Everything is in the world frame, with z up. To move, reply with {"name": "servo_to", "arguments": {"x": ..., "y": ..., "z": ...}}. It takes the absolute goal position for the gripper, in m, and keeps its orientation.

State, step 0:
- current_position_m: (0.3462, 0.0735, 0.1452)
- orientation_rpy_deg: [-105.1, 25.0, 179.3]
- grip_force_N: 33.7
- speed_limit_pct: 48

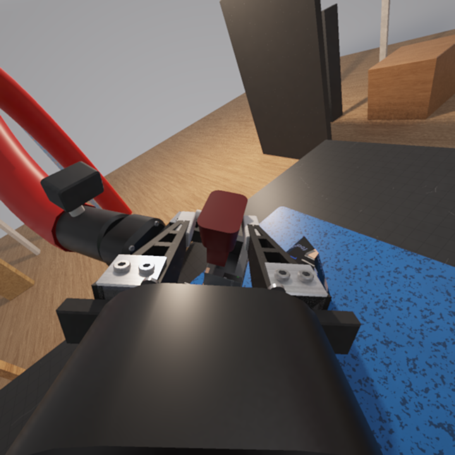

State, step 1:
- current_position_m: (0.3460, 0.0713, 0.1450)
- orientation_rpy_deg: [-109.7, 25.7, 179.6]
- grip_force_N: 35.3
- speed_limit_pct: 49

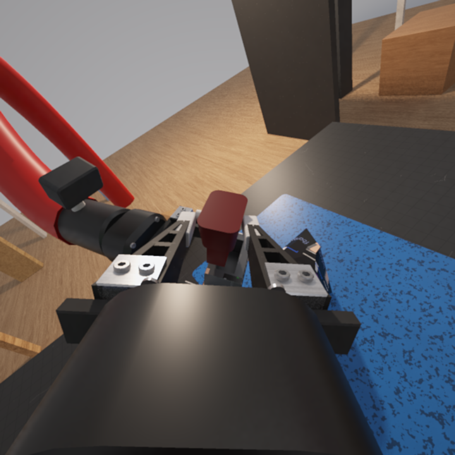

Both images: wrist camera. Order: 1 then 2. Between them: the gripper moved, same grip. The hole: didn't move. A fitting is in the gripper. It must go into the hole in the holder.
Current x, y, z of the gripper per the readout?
(0.3460, 0.0713, 0.1450)

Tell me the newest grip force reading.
35.3 N

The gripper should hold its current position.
{"name": "servo_to", "arguments": {"x": 0.3460, "y": 0.0713, "z": 0.1450}}

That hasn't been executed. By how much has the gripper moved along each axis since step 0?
(-0.0002, -0.0022, -0.0002)
